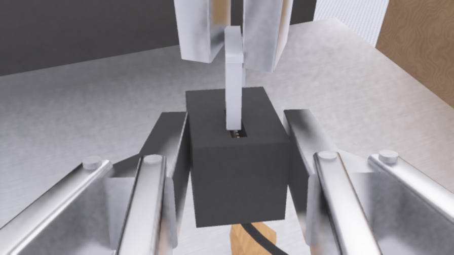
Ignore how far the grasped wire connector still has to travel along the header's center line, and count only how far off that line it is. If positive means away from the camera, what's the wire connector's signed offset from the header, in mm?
+2.3 mm
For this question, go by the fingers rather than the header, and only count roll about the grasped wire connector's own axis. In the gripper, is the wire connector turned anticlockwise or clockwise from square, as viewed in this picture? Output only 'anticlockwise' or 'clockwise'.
anticlockwise
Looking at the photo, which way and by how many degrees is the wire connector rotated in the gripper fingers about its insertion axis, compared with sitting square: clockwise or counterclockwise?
counterclockwise, 18°
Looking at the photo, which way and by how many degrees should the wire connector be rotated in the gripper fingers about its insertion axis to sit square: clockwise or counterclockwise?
clockwise, 18°
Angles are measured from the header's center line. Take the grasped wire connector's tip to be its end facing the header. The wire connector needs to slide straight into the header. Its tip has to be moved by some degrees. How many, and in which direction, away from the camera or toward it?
8 degrees, toward the camera.
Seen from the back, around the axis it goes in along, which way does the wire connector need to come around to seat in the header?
Counterclockwise
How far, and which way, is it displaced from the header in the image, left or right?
0.8 mm left
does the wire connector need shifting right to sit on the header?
yes
